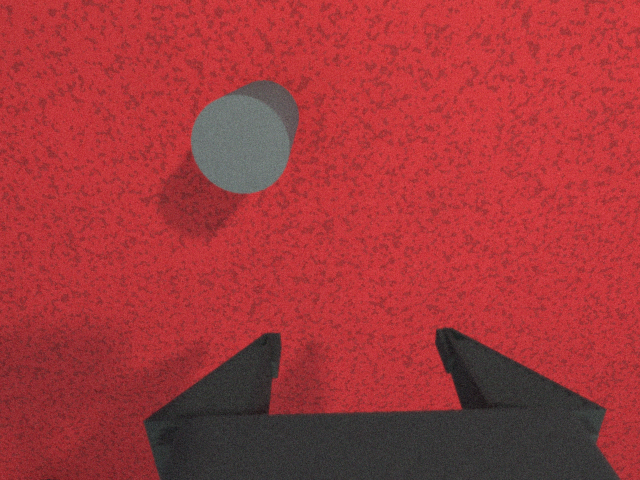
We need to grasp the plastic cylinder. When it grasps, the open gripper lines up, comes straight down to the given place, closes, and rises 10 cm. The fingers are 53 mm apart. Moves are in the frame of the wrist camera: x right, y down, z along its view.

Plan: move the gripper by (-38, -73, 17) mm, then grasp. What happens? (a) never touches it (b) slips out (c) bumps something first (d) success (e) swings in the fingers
d

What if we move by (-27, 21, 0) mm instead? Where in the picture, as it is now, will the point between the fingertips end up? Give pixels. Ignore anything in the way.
(280, 397)

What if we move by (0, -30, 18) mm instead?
(353, 248)

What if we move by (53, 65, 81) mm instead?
(443, 424)

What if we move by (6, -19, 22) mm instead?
(369, 278)
